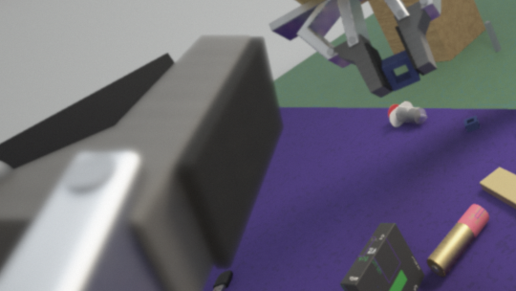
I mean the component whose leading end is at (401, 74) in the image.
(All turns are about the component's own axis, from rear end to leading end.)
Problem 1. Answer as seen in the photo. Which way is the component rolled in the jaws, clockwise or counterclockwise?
Clockwise
